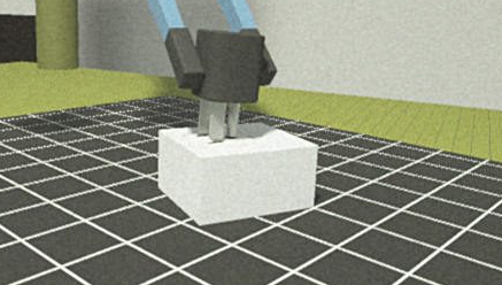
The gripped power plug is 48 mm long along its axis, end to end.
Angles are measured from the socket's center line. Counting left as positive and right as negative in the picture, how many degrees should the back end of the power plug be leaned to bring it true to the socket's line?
4°
